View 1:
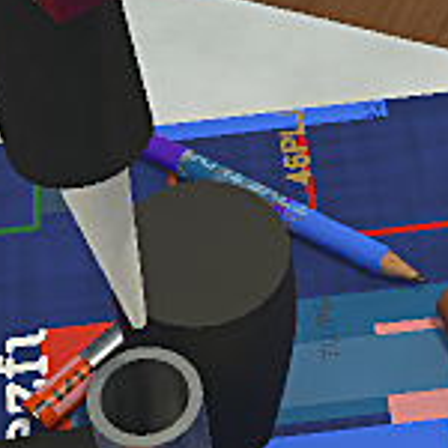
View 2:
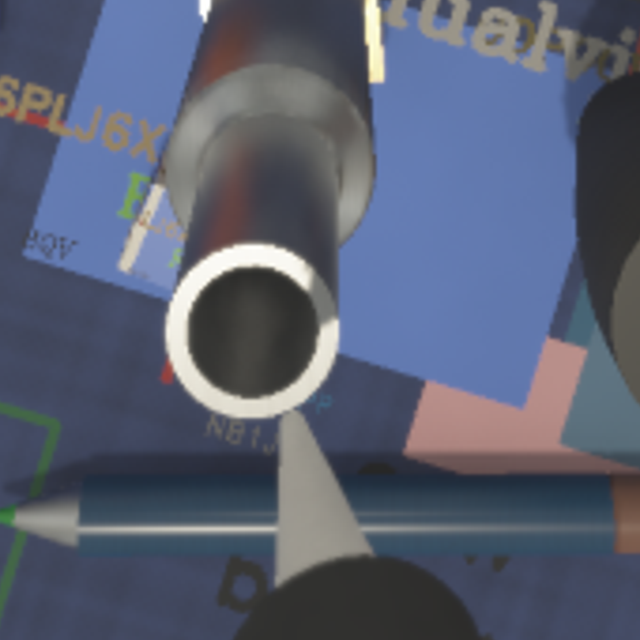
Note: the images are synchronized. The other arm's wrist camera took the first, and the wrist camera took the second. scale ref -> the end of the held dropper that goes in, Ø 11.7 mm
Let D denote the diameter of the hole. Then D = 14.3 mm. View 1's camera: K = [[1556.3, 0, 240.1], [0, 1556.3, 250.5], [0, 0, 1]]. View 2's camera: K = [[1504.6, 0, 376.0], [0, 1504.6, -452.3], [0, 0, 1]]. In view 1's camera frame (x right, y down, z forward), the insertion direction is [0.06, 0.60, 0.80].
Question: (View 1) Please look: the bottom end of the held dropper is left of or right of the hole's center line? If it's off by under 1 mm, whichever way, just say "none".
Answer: Right
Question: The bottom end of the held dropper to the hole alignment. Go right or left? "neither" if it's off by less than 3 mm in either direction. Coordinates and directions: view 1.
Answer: neither
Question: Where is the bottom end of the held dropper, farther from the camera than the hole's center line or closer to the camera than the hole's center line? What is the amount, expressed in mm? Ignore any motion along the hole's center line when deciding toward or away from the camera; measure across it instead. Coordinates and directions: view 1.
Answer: 5.1 mm farther
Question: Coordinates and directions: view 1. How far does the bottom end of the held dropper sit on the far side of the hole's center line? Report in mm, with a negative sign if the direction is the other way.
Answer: 5.1
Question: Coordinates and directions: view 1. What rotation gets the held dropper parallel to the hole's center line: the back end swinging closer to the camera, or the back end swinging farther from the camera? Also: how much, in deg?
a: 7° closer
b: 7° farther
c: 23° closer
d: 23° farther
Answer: a
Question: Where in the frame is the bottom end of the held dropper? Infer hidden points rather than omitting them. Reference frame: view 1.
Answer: (139, 322)
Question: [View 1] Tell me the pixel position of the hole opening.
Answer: (144, 396)
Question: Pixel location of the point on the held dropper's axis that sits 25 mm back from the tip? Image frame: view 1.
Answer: (103, 209)
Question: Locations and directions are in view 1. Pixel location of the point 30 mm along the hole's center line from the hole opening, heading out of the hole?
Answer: (121, 287)
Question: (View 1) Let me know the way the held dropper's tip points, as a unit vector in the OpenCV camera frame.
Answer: [0.16, 0.67, 0.72]
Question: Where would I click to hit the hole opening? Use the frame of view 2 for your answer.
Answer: (252, 331)
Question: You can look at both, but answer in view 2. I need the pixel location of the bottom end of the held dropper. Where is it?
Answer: (292, 422)
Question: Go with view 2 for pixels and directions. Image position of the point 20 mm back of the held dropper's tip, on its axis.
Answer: (318, 542)
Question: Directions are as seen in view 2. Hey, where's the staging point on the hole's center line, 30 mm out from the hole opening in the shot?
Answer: (233, 504)
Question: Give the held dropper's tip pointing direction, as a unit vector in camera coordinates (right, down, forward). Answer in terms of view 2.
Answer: [-0.17, 0.06, 0.98]
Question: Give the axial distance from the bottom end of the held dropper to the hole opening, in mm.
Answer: 13.0
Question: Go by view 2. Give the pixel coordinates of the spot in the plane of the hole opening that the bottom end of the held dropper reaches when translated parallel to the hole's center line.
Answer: (296, 354)
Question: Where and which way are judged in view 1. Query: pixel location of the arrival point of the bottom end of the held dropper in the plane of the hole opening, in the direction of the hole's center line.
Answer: (148, 367)
